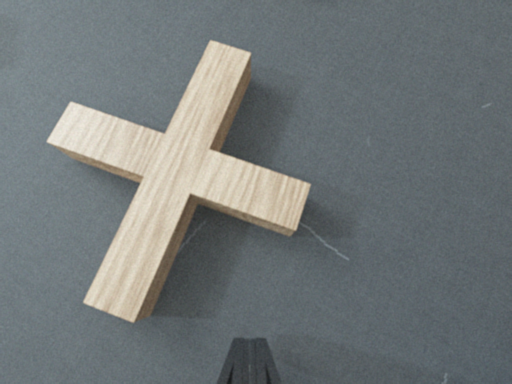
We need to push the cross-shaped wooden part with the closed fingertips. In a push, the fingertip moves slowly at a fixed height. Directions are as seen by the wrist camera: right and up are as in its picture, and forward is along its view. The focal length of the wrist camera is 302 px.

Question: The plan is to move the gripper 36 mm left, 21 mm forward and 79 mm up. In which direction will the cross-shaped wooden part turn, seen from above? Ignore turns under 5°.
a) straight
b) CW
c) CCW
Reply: a

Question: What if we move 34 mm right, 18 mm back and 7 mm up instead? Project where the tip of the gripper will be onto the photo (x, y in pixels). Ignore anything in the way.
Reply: (364, 355)

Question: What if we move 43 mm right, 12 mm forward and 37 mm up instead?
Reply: (360, 237)
